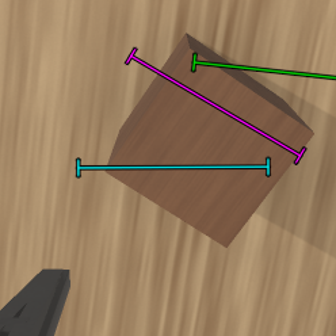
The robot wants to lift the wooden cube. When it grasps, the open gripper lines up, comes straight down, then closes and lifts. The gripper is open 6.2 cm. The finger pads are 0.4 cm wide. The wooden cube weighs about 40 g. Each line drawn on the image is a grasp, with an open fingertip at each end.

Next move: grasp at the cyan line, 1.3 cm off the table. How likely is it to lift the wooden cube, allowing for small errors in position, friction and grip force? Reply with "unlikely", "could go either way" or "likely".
unlikely
